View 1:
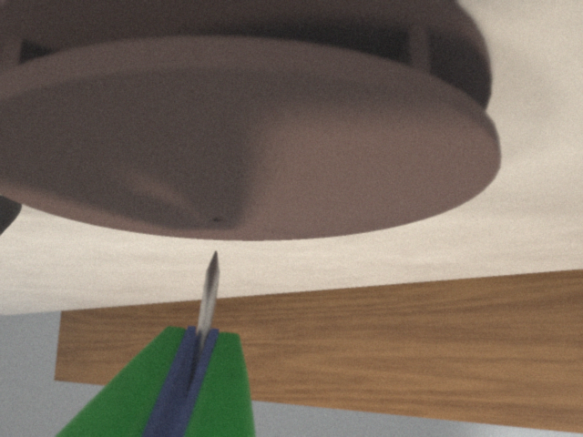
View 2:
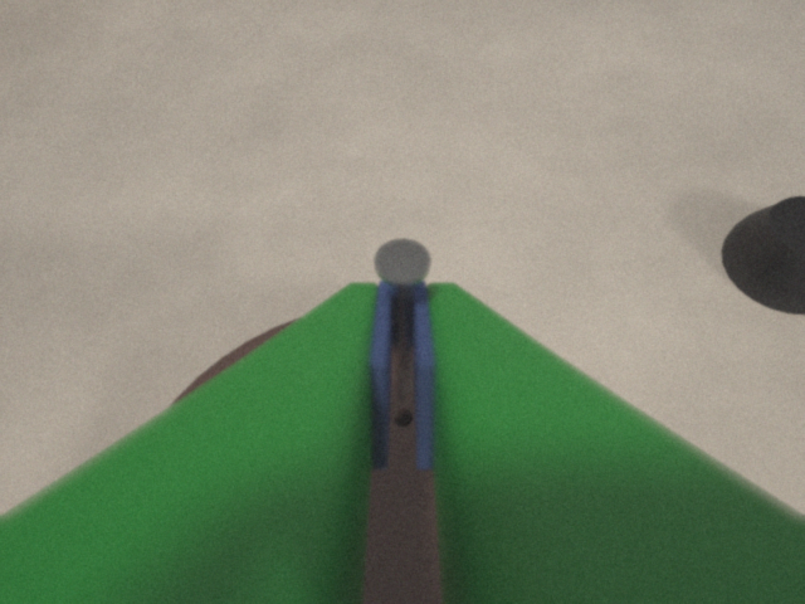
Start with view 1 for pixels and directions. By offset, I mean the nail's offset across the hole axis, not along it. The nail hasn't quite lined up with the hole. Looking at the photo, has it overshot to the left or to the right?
It has overshot to the left.

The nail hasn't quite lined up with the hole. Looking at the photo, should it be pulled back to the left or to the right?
It should be pulled back to the right.

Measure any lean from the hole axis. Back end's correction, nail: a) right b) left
a

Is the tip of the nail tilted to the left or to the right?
The tip is tilted to the right.

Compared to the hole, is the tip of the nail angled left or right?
Right.
